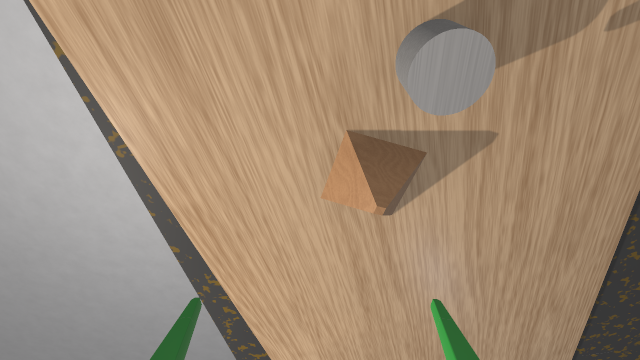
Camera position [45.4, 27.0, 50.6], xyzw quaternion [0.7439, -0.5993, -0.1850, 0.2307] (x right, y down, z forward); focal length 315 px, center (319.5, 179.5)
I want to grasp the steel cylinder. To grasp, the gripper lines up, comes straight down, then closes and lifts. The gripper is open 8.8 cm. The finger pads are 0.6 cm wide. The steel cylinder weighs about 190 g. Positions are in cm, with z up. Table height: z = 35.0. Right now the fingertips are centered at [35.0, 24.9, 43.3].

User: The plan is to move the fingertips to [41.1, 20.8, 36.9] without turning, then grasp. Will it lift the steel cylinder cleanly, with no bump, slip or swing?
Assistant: No.
